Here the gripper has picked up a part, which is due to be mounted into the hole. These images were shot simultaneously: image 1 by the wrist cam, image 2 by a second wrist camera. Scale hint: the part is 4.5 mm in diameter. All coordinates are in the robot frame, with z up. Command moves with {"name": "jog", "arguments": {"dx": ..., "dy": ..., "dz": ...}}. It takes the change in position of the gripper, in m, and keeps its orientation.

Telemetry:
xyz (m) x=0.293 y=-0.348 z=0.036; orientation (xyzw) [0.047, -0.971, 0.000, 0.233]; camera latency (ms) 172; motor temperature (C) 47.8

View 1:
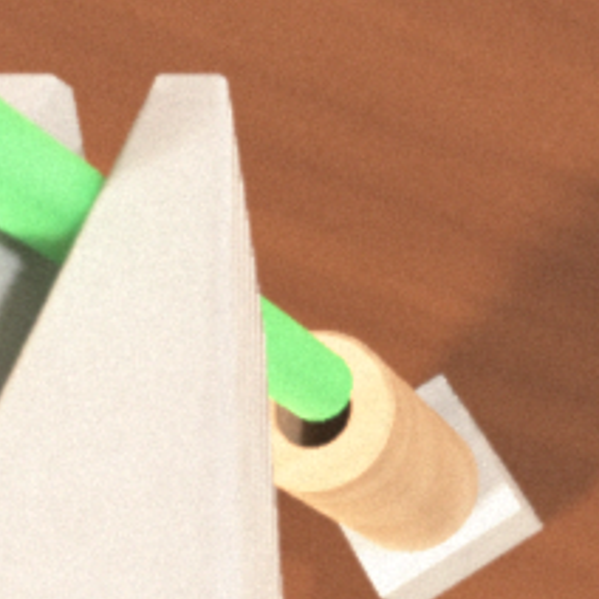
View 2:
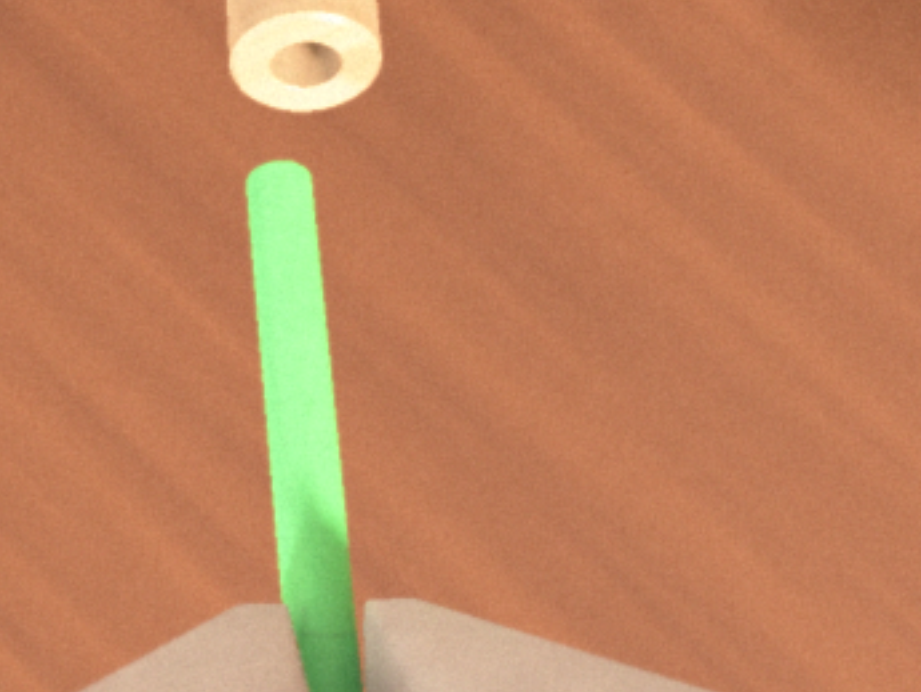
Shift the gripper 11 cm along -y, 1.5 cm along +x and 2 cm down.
{"name": "jog", "arguments": {"dx": 0.015, "dy": -0.110, "dz": -0.020}}
